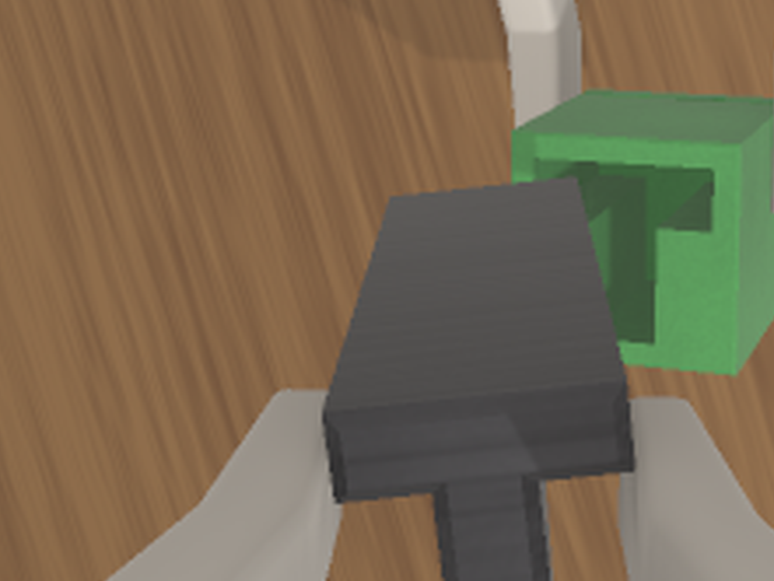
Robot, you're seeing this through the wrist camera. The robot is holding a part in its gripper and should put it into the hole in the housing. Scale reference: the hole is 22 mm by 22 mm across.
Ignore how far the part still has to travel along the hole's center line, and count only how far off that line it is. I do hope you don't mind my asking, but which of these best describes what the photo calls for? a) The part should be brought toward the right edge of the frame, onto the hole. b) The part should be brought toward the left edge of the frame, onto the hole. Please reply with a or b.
a
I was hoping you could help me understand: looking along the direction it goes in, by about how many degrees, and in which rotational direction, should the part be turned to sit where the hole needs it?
6° clockwise
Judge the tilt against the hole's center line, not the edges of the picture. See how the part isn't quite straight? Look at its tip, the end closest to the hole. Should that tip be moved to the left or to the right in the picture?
Right
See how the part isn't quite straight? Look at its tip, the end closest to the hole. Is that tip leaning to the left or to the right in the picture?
Left
